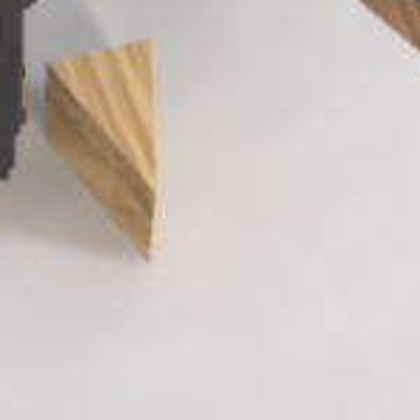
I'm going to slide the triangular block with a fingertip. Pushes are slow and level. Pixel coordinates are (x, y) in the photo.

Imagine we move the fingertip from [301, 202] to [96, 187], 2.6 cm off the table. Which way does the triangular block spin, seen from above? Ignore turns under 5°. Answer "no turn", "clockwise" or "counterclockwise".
clockwise
